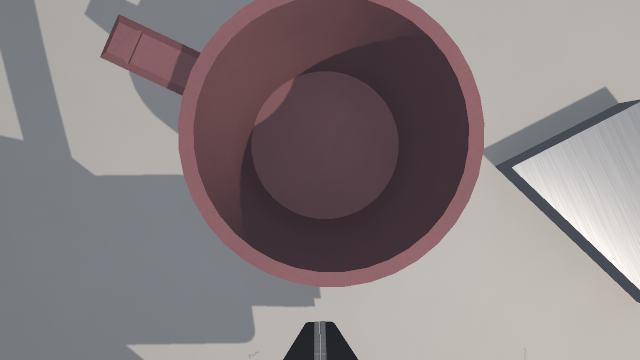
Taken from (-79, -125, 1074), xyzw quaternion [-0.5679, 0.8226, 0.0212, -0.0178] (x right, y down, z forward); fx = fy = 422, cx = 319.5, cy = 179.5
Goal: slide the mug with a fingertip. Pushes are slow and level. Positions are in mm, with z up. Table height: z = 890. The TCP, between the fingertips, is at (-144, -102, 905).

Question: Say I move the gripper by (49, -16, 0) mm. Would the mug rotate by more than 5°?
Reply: No
